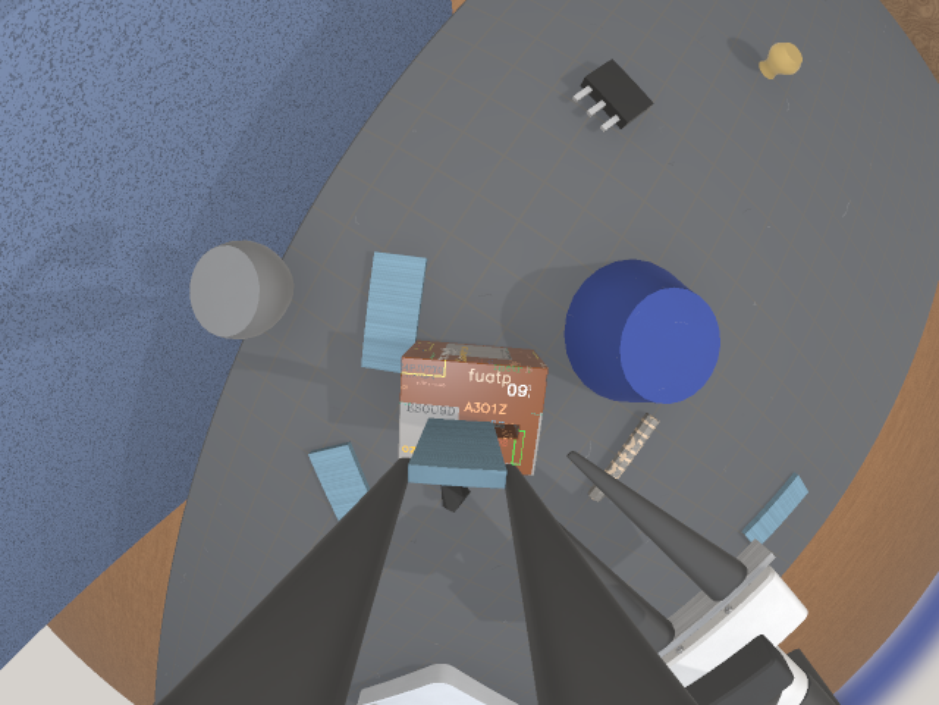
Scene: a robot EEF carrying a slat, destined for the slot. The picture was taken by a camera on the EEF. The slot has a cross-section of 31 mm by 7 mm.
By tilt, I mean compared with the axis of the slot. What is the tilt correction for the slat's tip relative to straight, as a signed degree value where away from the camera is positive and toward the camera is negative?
-7°
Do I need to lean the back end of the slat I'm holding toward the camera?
No.
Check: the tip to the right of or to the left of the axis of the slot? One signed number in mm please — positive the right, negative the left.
-12.1
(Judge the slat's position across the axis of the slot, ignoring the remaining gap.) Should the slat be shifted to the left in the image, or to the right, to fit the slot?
It should be shifted to the right.
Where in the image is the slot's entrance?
[486, 429]
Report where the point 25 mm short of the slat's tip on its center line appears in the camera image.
[459, 440]
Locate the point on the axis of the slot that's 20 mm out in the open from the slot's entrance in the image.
[487, 447]
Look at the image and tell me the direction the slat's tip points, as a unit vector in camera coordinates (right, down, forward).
[-0.01, -0.05, 1.00]
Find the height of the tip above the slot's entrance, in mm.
3.0
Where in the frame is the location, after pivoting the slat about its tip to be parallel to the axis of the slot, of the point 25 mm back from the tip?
[457, 448]
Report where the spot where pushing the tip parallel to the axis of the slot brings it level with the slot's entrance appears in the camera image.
[460, 423]
